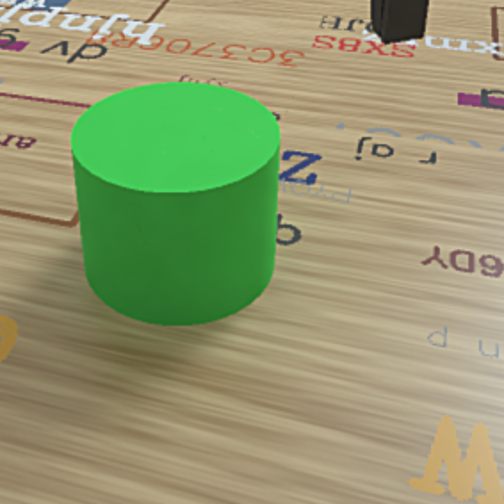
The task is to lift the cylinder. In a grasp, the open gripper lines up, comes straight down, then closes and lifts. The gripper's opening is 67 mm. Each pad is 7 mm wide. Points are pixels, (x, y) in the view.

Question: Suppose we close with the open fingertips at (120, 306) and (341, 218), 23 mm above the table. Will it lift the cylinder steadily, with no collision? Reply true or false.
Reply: false
